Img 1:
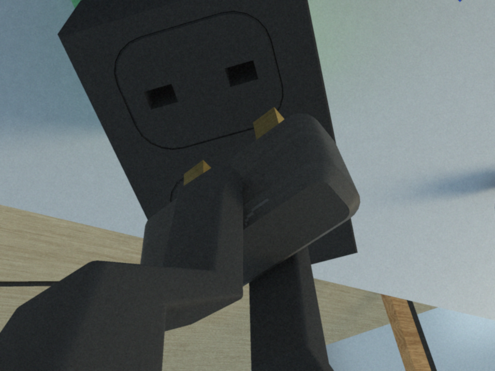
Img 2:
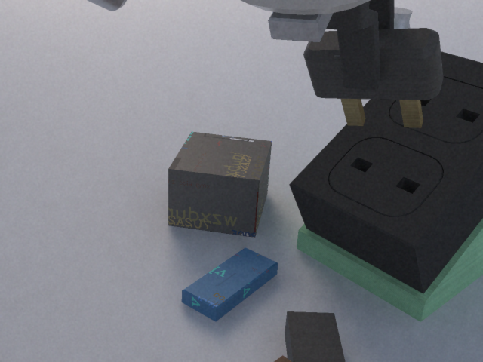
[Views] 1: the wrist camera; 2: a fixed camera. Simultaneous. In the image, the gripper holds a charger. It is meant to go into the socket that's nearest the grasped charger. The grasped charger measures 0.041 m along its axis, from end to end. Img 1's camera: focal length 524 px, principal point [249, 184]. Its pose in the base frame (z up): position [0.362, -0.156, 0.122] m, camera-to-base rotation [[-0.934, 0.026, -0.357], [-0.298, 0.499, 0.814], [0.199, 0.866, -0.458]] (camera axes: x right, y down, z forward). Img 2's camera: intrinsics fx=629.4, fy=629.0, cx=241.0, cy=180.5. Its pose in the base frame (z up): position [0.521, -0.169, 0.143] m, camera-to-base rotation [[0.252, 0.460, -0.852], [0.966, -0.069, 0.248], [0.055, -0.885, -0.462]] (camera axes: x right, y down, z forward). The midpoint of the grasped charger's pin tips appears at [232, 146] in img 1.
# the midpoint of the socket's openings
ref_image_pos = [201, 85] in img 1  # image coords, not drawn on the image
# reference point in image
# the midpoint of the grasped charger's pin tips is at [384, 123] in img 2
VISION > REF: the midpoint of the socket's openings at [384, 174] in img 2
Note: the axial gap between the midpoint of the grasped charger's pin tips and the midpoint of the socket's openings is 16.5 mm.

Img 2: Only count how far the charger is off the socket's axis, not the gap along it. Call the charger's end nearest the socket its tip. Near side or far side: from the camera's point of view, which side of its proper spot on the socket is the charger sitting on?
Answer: Far side
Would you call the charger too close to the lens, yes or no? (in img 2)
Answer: No
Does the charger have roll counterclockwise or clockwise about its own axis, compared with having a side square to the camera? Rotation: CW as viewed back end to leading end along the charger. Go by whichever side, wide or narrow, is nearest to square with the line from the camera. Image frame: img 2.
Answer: clockwise
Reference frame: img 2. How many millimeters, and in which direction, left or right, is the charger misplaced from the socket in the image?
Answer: 4.2 mm, right
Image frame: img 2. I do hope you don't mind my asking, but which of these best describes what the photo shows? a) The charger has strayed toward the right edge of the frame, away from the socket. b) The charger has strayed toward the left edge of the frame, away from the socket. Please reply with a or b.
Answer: a
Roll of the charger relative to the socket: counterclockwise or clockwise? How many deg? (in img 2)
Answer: 23° counterclockwise
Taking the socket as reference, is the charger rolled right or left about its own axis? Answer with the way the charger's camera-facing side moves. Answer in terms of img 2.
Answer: right
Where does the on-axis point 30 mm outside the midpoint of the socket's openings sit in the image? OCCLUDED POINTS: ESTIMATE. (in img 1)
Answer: [202, 141]
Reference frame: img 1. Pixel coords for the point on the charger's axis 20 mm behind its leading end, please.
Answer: [238, 192]
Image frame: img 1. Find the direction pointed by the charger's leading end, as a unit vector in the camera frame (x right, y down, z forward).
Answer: [-0.09, -0.55, 0.83]
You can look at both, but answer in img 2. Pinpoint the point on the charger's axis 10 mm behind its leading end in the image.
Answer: [380, 104]
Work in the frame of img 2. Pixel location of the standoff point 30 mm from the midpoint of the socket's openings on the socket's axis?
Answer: [372, 120]
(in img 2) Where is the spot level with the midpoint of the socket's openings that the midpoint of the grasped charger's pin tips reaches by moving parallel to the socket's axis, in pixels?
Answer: [390, 152]
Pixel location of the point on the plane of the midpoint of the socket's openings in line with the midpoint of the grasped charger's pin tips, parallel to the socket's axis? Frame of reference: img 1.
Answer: [229, 115]
